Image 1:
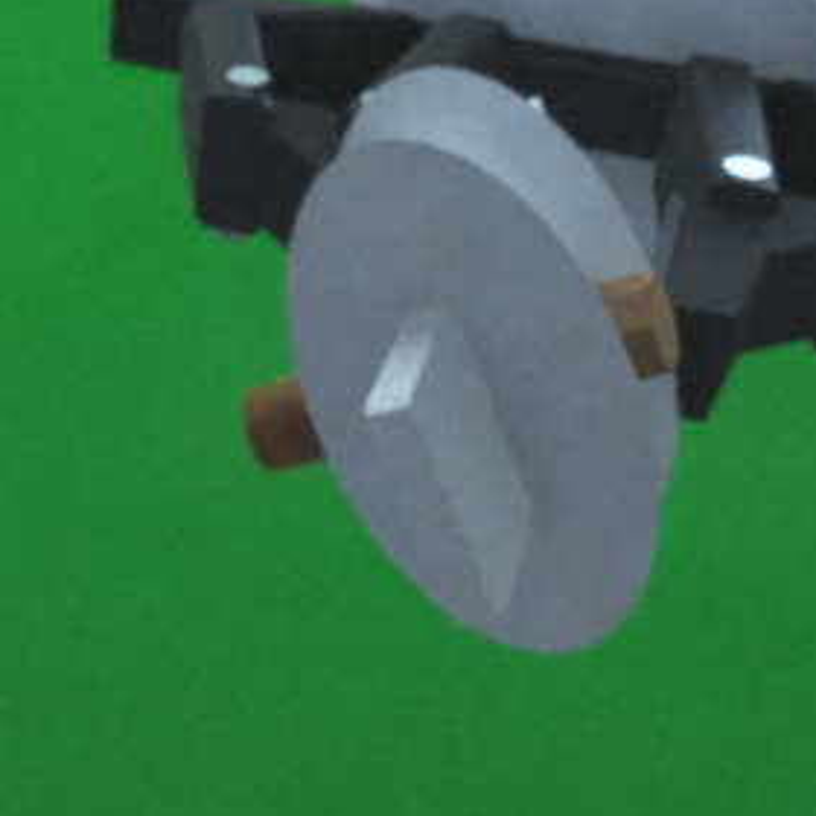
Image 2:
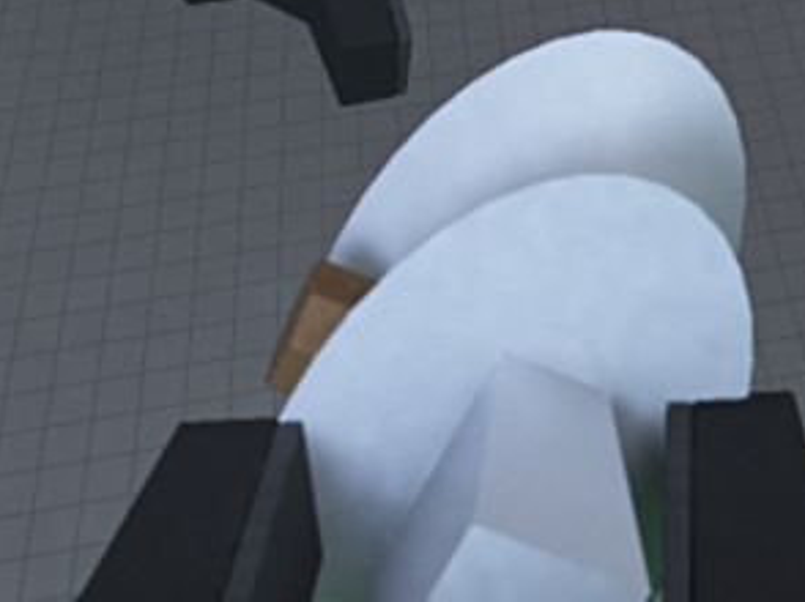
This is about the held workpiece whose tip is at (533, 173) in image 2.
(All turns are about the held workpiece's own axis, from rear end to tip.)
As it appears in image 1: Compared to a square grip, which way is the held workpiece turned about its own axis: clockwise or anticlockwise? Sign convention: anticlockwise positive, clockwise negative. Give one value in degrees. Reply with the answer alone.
30
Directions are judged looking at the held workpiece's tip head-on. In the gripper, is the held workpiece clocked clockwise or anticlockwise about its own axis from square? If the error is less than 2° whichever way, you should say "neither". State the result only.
Anticlockwise
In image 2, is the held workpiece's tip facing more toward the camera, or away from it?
Away
